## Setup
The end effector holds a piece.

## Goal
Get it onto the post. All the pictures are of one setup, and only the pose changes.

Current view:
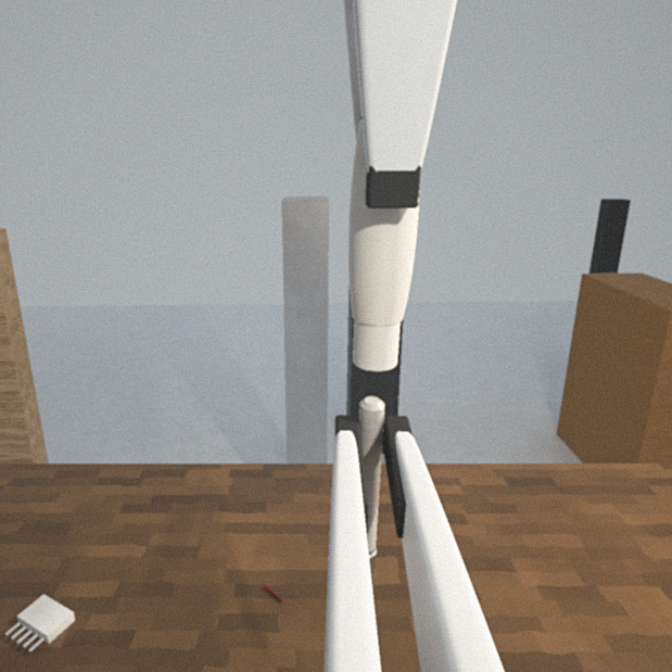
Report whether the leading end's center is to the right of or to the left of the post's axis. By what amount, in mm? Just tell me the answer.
0.0 mm
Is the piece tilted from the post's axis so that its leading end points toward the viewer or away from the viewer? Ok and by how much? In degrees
0.1 degrees toward

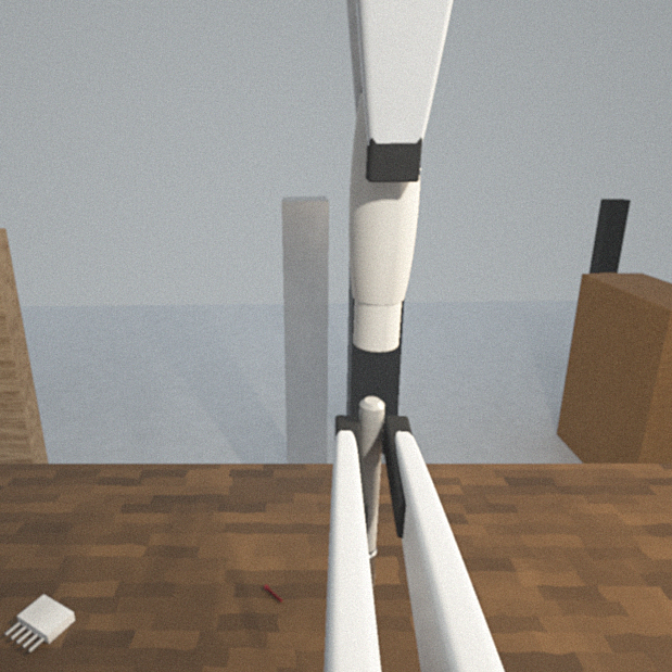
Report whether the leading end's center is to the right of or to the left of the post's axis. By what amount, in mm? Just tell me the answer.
0.0 mm
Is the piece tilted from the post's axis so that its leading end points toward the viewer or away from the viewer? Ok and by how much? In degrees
0.0 degrees

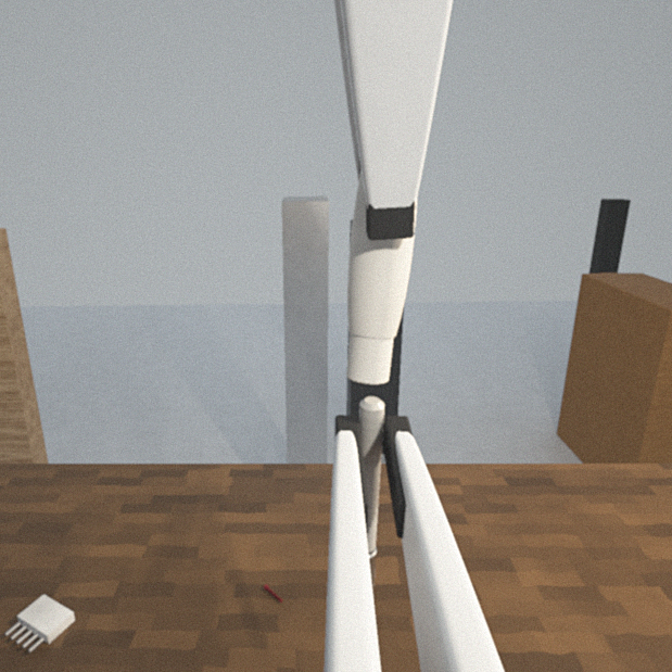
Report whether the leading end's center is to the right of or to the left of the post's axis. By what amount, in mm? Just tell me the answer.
2.2 mm left
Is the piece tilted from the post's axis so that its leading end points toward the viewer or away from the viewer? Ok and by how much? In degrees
9.6 degrees toward

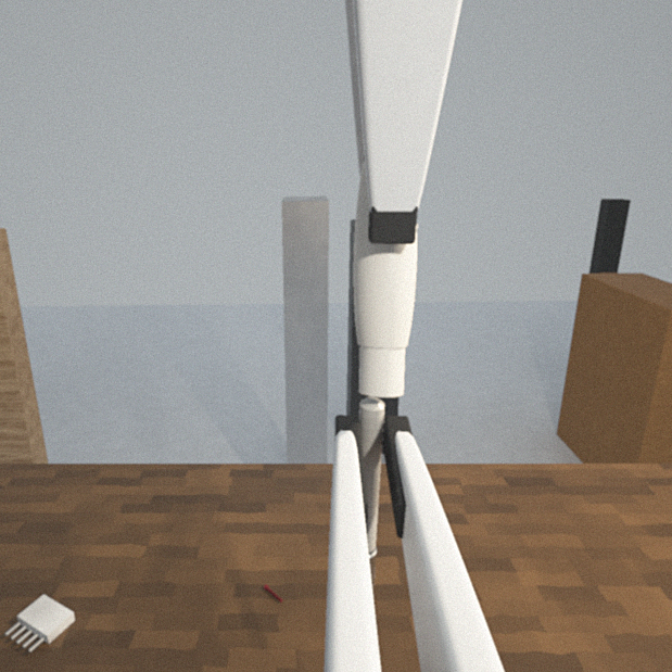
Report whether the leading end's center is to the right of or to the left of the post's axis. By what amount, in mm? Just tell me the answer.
2.7 mm right
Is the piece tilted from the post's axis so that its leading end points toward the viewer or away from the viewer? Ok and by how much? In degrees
17.4 degrees toward
